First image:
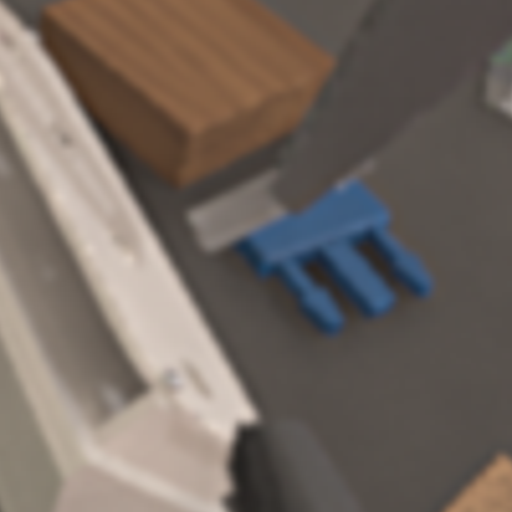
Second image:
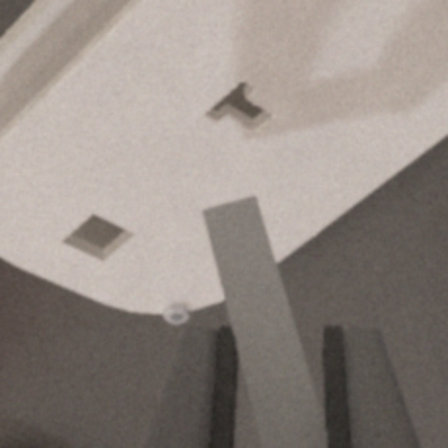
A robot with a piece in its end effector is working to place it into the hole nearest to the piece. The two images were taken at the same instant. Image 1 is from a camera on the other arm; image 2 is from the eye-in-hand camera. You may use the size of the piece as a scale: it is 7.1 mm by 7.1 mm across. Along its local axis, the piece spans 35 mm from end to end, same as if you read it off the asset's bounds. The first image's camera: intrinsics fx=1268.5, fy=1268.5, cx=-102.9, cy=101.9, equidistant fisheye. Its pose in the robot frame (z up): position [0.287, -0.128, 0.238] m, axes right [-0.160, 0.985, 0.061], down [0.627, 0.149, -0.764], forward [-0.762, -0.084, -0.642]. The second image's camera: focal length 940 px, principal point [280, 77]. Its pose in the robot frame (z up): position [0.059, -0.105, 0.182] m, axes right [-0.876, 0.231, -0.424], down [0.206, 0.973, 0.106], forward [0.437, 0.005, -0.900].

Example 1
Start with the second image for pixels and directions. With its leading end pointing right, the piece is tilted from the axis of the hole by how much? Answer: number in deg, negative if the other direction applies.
-7.6
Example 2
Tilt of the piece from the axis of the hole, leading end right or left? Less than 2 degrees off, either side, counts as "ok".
left
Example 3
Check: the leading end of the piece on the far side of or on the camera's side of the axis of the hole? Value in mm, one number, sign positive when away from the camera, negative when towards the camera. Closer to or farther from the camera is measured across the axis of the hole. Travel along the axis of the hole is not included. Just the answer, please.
+5.6
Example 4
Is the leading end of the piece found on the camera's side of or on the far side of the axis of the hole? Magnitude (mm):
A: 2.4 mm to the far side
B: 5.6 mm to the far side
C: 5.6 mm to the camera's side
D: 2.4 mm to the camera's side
B
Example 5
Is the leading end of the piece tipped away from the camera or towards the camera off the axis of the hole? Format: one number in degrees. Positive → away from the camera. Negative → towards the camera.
-13.8
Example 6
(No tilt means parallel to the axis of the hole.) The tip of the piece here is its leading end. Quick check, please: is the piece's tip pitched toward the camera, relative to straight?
Yes
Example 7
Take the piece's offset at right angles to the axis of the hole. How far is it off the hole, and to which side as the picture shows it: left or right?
3.4 mm to the left
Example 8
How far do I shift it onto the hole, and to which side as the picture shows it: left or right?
3.4 mm to the right
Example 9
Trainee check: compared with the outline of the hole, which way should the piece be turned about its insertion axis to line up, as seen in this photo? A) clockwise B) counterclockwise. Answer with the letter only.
B
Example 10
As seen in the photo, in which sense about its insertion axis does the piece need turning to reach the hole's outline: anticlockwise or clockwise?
anticlockwise
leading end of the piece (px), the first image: [197, 234]
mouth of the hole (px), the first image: [124, 248]
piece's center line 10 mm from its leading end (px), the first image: [246, 210]
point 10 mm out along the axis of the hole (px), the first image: [166, 215]
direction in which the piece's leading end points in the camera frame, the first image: [-0.89, 0.44, 0.13]
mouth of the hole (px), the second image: [244, 111]
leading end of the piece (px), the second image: [231, 213]
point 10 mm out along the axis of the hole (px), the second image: [251, 164]
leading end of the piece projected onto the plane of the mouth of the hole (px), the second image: [223, 144]
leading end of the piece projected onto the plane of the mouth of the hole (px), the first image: [143, 276]
